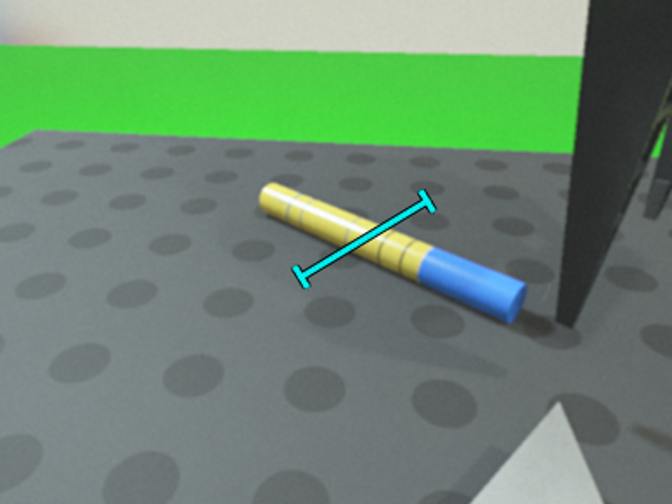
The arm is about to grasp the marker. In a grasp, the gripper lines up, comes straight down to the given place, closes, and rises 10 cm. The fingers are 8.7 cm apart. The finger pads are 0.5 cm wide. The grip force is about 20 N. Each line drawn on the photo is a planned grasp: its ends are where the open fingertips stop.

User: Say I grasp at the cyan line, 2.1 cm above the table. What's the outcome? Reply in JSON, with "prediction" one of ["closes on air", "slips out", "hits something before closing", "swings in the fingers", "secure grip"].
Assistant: {"prediction": "closes on air"}
